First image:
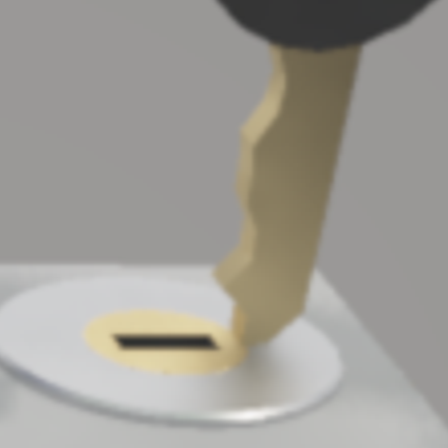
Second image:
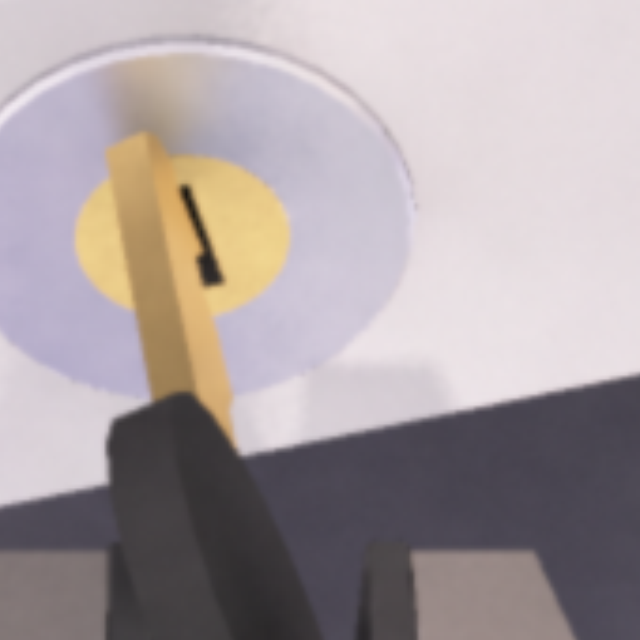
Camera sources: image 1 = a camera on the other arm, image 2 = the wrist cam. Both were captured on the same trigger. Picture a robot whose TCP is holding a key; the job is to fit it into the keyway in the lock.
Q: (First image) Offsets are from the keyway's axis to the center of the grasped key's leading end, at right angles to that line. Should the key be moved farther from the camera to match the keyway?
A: No
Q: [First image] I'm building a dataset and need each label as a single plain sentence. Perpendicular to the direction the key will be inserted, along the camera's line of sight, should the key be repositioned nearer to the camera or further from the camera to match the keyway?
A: It should be repositioned nearer to the camera.
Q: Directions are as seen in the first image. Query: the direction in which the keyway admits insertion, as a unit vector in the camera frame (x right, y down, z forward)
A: [-0.08, 0.89, 0.45]
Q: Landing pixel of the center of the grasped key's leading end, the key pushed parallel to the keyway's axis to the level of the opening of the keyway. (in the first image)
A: x=247, y=340
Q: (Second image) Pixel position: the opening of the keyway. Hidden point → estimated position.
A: x=182, y=239
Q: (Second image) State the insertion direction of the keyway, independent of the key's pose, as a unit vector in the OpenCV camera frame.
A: [0.00, -0.81, 0.59]
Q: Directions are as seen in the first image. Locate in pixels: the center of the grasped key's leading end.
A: x=248, y=337
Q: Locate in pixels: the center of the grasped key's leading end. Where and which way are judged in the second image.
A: x=145, y=158
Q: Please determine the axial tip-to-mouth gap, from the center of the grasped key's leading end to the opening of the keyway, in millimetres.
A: 0 mm
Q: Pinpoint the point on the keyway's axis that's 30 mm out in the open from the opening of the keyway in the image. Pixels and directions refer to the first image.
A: x=209, y=5
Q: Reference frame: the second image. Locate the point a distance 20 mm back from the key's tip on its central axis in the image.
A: x=187, y=367
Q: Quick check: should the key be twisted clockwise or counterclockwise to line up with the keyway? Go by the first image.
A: clockwise
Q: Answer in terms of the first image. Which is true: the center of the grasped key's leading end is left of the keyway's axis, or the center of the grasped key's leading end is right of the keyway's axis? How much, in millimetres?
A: right, 7 mm
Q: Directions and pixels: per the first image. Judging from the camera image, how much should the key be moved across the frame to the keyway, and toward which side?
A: 7 mm toward the left
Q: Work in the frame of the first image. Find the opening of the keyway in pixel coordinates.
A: x=165, y=342
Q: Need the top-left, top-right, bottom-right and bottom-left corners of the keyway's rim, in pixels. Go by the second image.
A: x=137, y=194, x=189, y=182, x=226, y=283, x=176, y=294
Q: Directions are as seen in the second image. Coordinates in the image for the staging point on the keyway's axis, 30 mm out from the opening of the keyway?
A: x=186, y=584
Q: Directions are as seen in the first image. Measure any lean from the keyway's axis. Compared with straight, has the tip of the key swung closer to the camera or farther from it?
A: farther
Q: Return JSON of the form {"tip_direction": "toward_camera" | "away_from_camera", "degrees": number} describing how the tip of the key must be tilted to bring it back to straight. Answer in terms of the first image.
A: {"tip_direction": "toward_camera", "degrees": 7}
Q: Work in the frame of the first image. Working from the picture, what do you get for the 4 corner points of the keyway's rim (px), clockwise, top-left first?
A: x=109, y=334, x=210, y=334, x=221, y=350, x=120, y=350
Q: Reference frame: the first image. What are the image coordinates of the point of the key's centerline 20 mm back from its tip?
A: x=291, y=130
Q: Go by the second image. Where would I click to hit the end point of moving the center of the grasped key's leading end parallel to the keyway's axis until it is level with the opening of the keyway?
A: x=145, y=155
